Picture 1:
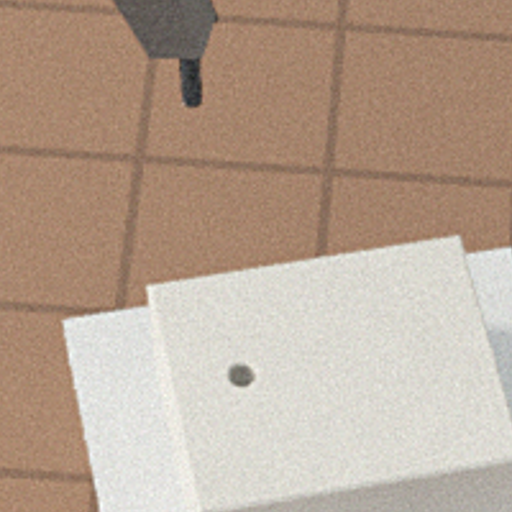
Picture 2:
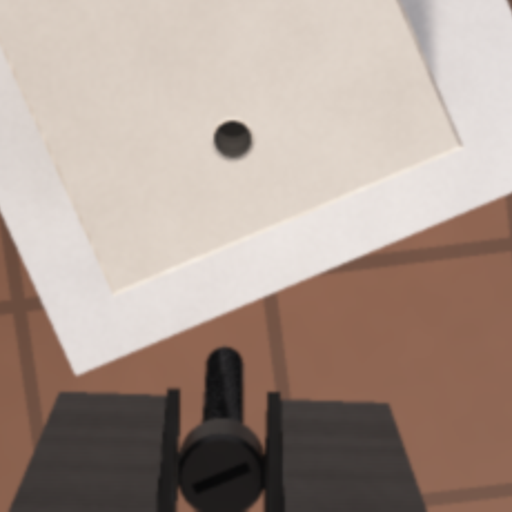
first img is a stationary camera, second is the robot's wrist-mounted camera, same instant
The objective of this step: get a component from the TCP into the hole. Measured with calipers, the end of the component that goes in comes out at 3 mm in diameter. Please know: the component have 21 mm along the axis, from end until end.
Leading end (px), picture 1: (192, 100)
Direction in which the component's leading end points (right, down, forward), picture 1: [-0.03, 0.41, 0.91]
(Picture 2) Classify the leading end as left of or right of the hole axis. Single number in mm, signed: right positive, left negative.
0
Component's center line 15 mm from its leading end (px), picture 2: (222, 439)
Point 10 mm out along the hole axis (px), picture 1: (240, 337)
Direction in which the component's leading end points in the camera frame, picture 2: [0.02, -0.09, 1.00]
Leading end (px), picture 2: (224, 364)
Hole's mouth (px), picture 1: (242, 374)
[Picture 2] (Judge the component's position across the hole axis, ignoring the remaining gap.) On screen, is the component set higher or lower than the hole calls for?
lower
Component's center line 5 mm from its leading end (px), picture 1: (190, 75)
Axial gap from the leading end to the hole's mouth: 62 mm
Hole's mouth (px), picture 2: (232, 139)
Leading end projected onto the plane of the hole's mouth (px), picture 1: (211, 367)
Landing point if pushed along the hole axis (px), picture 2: (230, 183)
